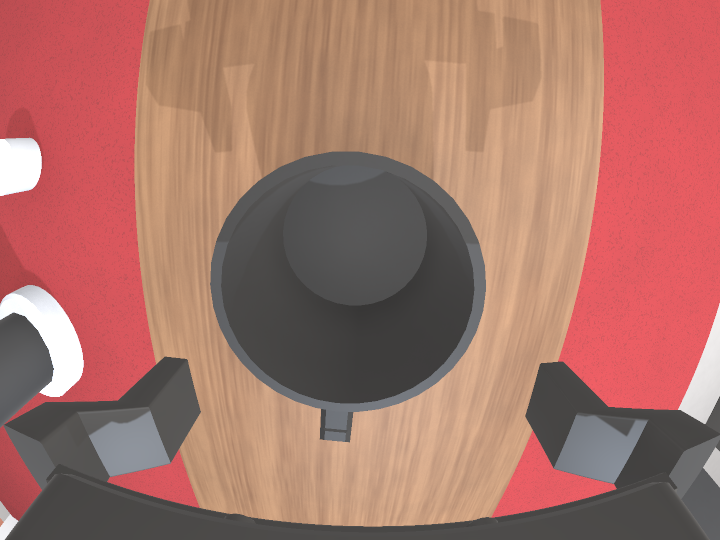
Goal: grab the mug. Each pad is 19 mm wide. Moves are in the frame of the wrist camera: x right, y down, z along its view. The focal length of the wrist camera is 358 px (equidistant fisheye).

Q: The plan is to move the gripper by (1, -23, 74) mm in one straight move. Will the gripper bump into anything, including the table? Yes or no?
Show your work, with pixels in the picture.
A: Path of the gripper's tip: (363, 398) to (364, 294)
Height above the table: 99 mm to 21 mm
After 58 mm, the body of the gripper hits the mug at (273, 388).
Answer: Yes

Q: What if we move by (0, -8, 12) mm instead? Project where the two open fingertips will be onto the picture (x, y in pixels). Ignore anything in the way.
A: (209, 350) and (519, 354)

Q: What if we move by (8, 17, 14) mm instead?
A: (239, 425) and (529, 424)

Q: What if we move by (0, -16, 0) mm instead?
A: (189, 332) and (536, 336)

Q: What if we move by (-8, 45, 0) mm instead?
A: (192, 506) and (488, 518)

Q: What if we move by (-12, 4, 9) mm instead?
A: (174, 385) and (483, 397)

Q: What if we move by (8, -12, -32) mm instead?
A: (153, 380) and (630, 376)

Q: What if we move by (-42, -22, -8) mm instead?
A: (67, 309) and (390, 326)
